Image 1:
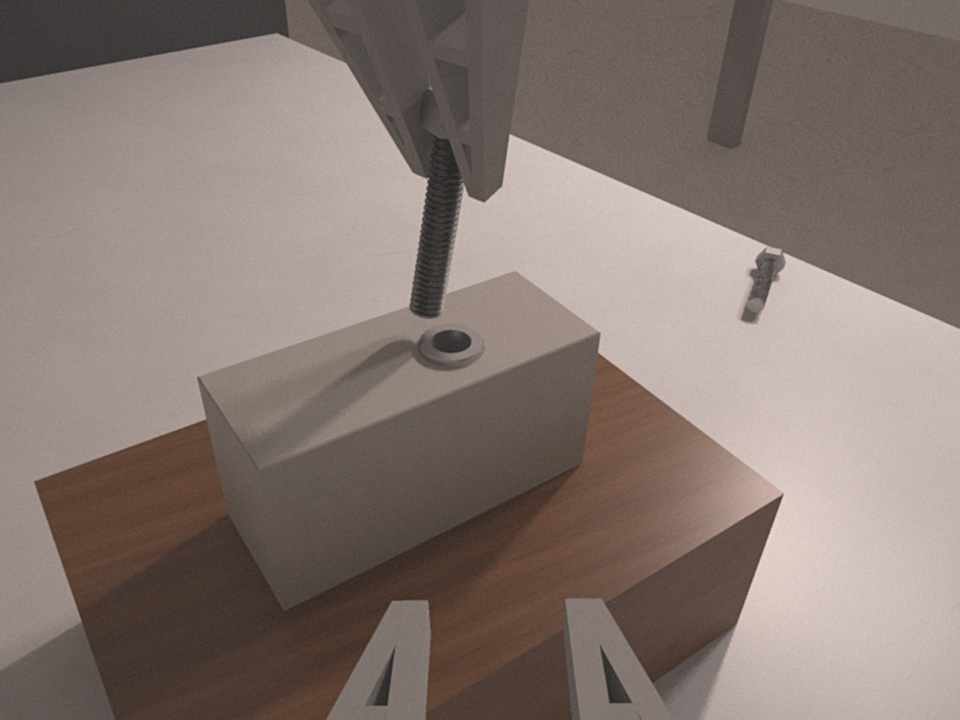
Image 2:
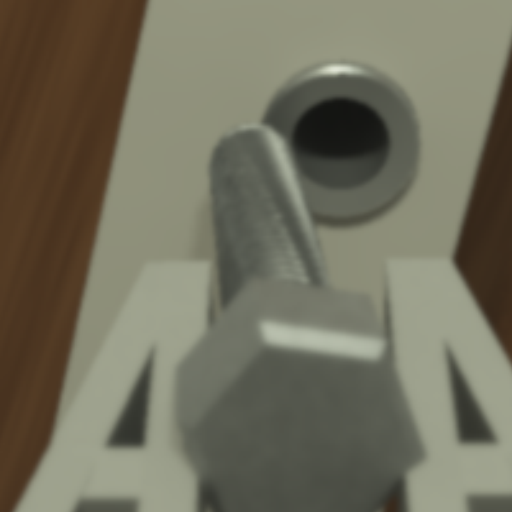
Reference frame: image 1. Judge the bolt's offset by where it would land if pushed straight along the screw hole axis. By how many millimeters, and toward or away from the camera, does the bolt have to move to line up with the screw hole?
5.8 mm toward the camera.
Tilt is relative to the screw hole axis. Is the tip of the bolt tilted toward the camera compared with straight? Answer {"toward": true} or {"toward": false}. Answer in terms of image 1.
{"toward": true}
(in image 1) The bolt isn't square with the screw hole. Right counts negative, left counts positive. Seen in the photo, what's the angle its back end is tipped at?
-8°
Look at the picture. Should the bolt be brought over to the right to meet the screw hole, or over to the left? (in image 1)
right
